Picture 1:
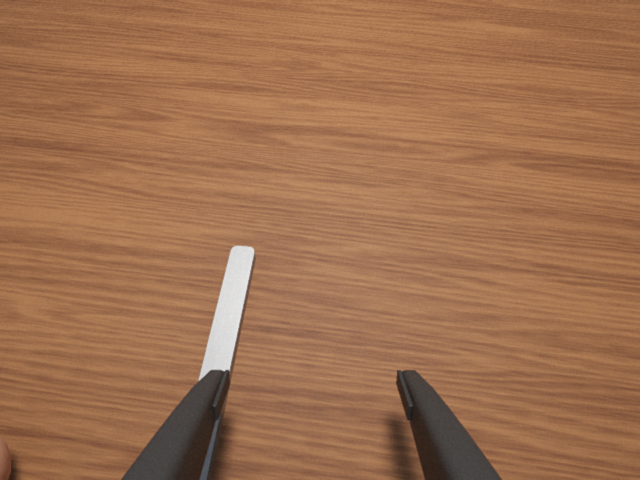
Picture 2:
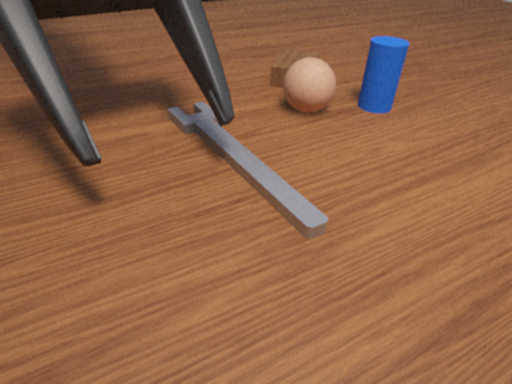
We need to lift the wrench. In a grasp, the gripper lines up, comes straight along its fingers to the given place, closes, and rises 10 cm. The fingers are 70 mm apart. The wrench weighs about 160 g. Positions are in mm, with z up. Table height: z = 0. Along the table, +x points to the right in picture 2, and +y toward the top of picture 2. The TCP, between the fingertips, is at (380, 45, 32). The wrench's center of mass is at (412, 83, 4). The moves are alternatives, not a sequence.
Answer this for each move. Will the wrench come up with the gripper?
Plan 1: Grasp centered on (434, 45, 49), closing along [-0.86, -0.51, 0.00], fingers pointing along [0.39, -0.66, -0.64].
No.
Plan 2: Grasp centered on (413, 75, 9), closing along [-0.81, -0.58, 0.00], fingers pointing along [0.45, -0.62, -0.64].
Yes.
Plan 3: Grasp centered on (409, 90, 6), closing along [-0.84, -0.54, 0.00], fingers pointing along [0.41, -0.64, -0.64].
Yes.
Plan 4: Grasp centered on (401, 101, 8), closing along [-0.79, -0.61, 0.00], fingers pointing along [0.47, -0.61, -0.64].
Yes.
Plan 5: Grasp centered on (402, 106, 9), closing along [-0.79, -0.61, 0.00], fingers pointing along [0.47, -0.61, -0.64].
Yes.
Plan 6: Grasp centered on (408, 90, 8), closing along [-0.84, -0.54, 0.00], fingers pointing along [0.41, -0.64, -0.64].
Yes.
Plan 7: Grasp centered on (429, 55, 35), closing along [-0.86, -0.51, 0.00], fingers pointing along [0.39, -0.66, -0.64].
No.
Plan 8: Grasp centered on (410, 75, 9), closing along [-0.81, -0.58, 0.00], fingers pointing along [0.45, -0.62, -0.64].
Yes.
